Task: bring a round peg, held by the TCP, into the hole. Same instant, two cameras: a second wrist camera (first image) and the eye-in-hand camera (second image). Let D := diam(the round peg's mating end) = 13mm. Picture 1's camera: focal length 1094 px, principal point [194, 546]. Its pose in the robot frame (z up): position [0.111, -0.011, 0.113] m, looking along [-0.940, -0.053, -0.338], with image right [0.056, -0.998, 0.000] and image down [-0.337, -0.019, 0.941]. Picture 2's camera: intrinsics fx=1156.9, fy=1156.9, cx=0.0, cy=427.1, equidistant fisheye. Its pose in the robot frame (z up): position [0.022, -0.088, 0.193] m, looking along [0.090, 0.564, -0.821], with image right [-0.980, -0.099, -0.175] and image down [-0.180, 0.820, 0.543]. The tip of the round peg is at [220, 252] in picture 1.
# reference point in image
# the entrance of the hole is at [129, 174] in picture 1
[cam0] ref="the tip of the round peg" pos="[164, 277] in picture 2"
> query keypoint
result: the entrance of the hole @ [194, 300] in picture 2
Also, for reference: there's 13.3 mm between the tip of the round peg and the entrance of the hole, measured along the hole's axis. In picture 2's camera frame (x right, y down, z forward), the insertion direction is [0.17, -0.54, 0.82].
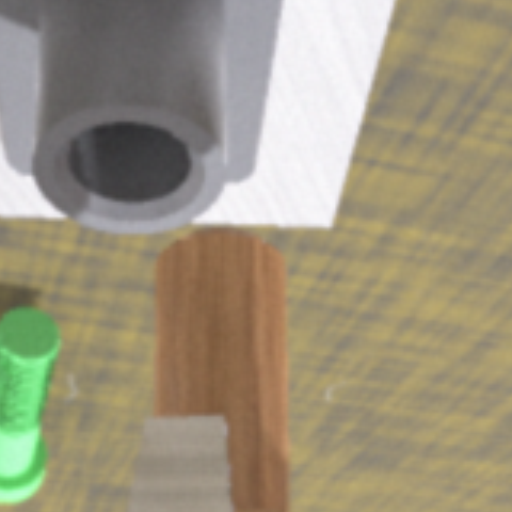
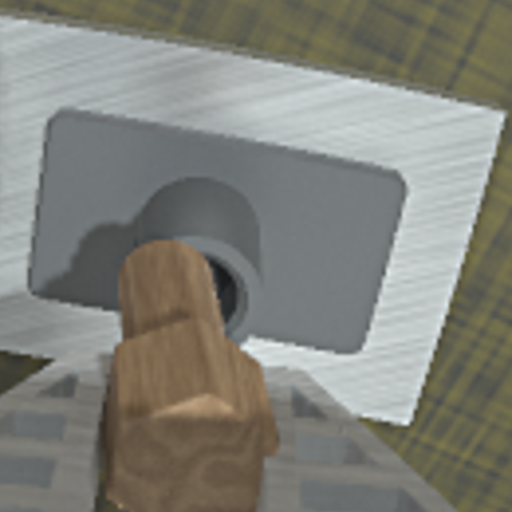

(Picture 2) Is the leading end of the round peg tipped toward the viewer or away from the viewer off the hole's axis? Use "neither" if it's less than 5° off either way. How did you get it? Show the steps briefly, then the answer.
If it were straight, the round peg would be seen about 26° from end-on
It's seen about 27° from end-on
Its back end leans 27 - 26 = 1° away from the viewer, so its leading end points toward the viewer
Answer: neither
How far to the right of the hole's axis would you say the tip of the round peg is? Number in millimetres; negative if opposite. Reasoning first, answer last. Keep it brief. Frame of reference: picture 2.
Leading end at [164, 277], hole at [194, 300]
Gap along the axis ≈ 13.3 mm
Pushed straight in, it lands at [168, 238]
Its miss has a component of 30.8 px to the left
Scale that way ≈ 6.64 px/mm
Offset = 30.8 / 6.64 = 4.6 mm
Answer: -4.6
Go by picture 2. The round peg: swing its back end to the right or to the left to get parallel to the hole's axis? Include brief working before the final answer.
Leading end at [164, 277]
30 mm back along its center line: [181, 392]
If it were straight, that would be at [150, 389]
The difference has a component of 30.9 px to the right
At about 8.61 px/mm, that's 30.9 / 8.61 = 3.6 mm
Its back end leans asin(3.6 / 30) = 7° that way, so its leading end points to the left
Answer: left
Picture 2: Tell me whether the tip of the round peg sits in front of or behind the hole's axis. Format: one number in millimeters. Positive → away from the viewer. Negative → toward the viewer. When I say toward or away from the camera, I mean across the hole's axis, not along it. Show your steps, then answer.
Picture 2: leading end at [164, 277], hole at [194, 300]
Picture 1: leading end at [220, 252], hole at [129, 174]
Let g be the gap along the axis, d the offset away from picture 2's camera, and s the offset to the right in picture 2
s ≈ -4.6 mm
In picture 2 it looks -2.9 mm out along the axis: 0.45 g + 0.89 d + 0.03 s = -2.9
In picture 1 it looks 6.9 mm out along the axis: 0.78 g + 0.07 d + 0.62 s = 6.9
Solving: g = 13.4 mm, d = -9.9 mm
Answer: -9.9
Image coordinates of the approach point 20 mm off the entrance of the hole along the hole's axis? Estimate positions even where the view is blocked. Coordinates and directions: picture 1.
[125, 336]
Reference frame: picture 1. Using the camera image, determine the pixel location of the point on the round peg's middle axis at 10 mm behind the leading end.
[220, 345]
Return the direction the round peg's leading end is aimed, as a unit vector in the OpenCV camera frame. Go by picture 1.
[0.00, -0.97, 0.22]
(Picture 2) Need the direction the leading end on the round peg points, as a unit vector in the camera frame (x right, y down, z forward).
[0.06, -0.56, 0.83]
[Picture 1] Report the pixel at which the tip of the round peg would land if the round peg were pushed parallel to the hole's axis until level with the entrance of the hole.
[219, 143]
